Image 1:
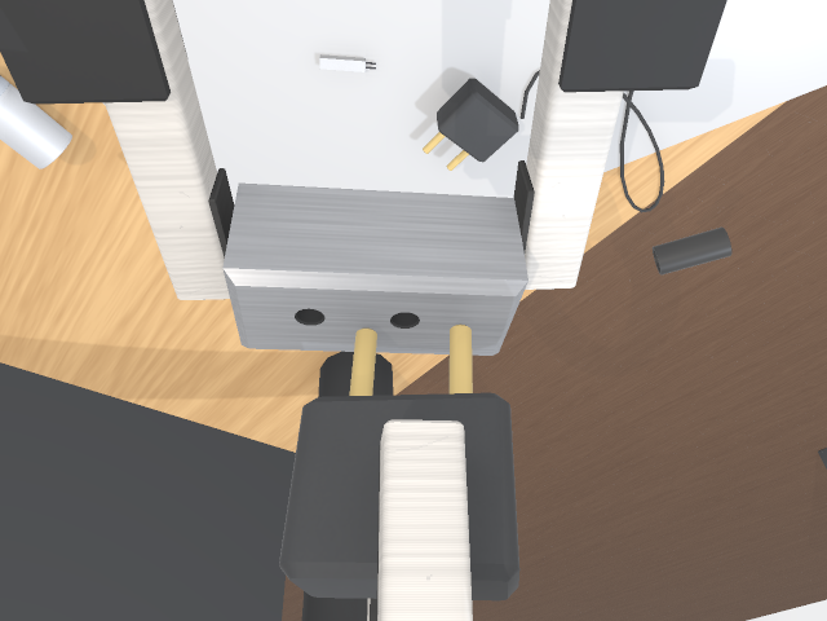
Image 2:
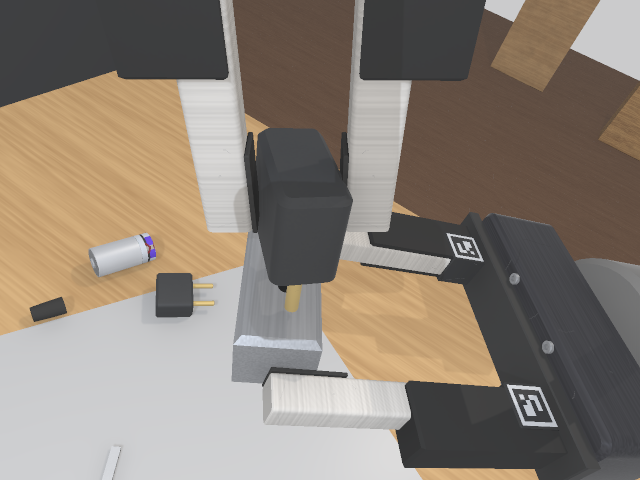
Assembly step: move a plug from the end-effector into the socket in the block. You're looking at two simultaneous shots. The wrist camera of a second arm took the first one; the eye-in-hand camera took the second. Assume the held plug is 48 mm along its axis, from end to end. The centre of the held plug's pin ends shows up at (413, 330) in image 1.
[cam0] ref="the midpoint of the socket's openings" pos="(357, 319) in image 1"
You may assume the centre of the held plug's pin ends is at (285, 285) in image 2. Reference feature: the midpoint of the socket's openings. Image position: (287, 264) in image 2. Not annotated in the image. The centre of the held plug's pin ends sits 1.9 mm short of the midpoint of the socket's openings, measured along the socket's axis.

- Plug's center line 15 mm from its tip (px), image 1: (410, 398)
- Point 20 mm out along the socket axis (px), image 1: (355, 410)
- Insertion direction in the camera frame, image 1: [-0.03, -0.82, 0.56]
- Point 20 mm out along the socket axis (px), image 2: (294, 222)
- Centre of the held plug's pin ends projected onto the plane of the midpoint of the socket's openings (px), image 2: (284, 289)
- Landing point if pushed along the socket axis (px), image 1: (413, 322)
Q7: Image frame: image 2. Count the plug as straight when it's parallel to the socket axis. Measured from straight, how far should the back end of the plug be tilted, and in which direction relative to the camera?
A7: 4°, toward the camera
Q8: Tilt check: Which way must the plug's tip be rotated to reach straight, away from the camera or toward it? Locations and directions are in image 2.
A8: The tip must be rotated 4° away from the camera.
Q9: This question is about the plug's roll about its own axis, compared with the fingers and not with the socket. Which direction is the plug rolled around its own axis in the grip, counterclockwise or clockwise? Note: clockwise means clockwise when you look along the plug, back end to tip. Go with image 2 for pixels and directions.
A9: Counterclockwise
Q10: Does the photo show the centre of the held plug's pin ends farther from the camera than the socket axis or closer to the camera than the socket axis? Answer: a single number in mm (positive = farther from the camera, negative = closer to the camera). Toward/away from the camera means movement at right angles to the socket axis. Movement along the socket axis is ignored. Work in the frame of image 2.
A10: -11.2
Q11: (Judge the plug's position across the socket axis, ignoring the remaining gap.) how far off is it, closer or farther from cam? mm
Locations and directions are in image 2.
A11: closer, 11.2 mm
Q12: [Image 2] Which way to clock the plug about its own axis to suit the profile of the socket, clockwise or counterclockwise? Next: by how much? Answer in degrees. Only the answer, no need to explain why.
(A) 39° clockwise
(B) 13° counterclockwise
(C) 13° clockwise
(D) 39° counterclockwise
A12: C
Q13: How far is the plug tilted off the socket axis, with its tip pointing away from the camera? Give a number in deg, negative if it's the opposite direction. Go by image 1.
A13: 0
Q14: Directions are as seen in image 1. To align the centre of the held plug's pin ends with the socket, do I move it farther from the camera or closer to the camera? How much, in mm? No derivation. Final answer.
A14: Closer, 1.3 mm
